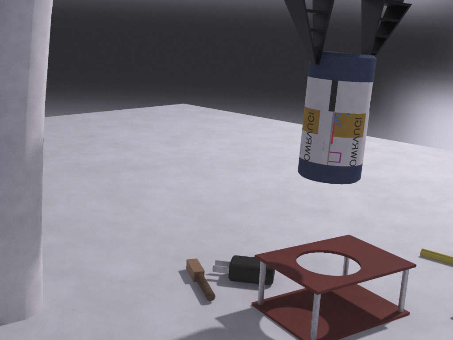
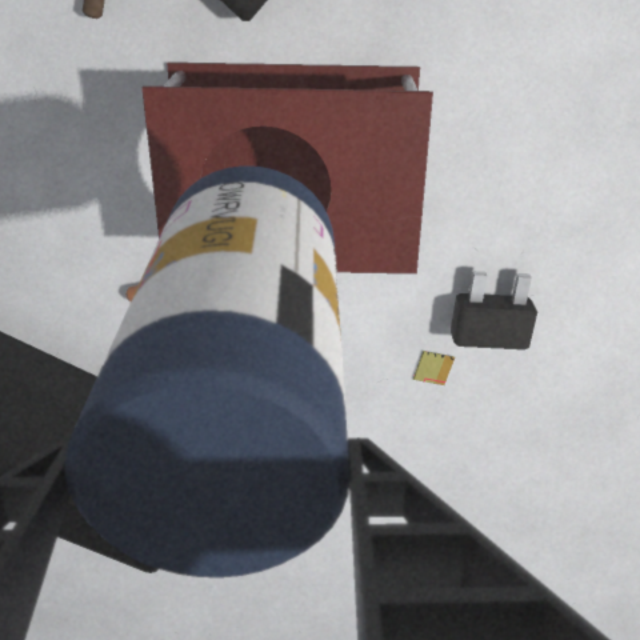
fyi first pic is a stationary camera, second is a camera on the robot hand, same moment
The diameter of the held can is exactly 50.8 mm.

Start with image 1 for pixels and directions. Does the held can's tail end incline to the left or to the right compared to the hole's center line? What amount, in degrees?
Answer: 1° right
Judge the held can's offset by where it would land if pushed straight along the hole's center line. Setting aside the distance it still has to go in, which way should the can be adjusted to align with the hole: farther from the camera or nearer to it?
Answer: Nearer
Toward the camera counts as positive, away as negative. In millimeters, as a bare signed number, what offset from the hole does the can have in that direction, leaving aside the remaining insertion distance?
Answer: -9.4
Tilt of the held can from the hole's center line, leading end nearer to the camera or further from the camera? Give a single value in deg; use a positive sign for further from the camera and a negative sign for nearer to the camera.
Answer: -1
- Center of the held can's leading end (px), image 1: (328, 176)
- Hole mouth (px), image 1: (328, 262)
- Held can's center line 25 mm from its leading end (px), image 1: (332, 146)
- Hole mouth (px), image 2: (265, 190)
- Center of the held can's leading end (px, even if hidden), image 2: (251, 242)
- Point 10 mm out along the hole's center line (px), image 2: (263, 199)
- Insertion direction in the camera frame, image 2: [0.01, -0.47, 0.88]
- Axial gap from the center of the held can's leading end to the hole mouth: 70.1 mm
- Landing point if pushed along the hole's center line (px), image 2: (270, 164)
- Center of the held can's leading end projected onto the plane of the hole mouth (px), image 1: (321, 256)
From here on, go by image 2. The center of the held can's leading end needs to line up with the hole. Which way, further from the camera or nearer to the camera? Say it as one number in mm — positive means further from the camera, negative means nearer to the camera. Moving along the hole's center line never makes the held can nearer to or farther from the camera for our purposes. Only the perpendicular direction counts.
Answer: 11.3
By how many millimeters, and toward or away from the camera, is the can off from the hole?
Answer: 11.3 mm toward the camera.
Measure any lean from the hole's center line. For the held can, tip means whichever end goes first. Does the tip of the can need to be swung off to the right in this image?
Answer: Yes.
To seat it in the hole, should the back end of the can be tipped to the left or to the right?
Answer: left
